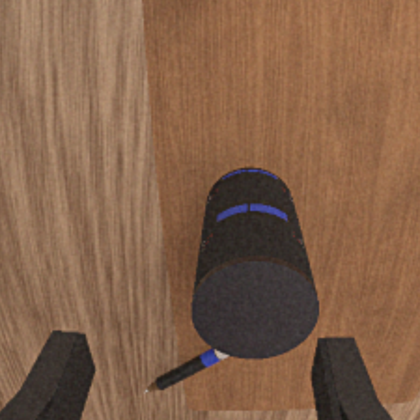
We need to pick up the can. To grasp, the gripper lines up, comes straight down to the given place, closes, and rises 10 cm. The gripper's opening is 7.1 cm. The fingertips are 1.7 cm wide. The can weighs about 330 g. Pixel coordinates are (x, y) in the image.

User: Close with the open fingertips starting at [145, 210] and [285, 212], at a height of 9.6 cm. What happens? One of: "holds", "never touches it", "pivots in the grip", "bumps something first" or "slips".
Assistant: never touches it
